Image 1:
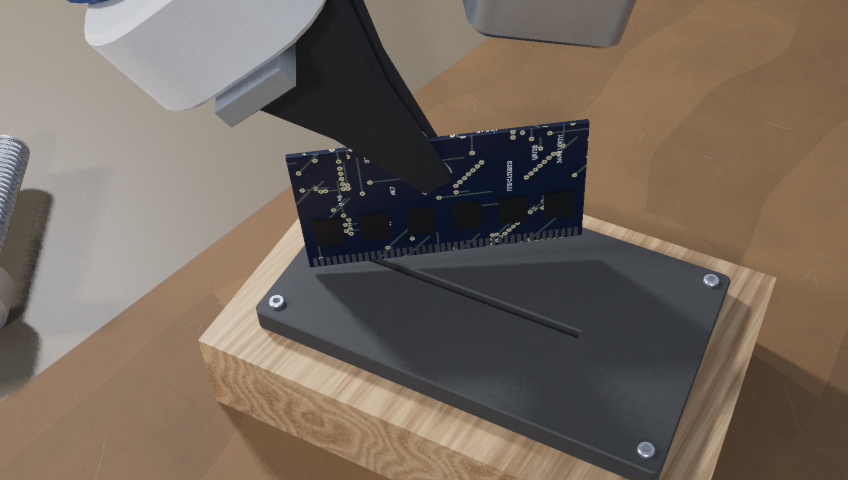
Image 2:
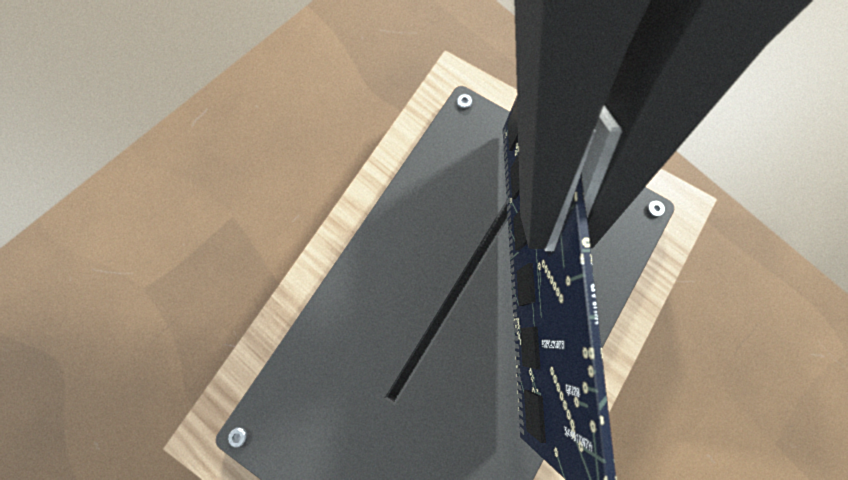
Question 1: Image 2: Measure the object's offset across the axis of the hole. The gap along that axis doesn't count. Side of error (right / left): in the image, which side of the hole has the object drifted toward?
Right
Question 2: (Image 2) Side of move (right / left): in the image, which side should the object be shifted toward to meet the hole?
Left
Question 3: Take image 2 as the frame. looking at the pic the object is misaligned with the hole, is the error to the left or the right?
to the right
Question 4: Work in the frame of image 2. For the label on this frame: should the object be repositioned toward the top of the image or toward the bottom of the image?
Top
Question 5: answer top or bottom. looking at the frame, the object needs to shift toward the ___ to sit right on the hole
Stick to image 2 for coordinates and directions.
top
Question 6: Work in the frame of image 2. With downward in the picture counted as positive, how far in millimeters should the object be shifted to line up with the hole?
-1.0 mm
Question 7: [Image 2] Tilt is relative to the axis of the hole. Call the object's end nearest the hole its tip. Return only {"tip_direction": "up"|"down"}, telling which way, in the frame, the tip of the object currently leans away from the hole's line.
{"tip_direction": "down"}
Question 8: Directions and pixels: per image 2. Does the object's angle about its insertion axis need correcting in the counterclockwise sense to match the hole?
No.
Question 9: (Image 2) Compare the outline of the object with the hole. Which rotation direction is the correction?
Clockwise
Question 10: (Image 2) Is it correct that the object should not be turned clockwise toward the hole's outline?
No
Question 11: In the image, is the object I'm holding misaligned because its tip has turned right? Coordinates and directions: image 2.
No
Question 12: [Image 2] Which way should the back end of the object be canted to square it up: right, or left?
It should be canted left.
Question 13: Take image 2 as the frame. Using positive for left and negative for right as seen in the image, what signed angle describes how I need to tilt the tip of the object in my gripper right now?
-2°
